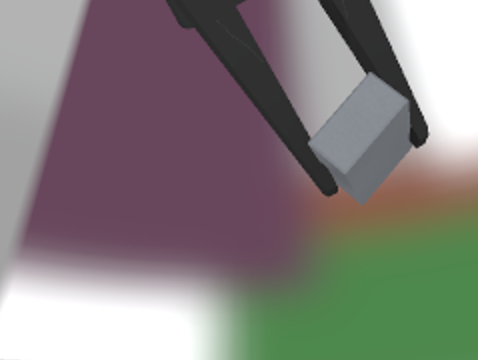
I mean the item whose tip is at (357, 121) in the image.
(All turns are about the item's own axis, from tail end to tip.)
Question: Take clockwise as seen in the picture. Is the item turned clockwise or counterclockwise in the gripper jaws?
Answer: Counterclockwise
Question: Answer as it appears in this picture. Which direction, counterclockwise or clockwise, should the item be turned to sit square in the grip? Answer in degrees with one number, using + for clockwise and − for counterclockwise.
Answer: +19.4
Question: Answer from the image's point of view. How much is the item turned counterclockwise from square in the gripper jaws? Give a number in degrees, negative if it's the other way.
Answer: +19.4
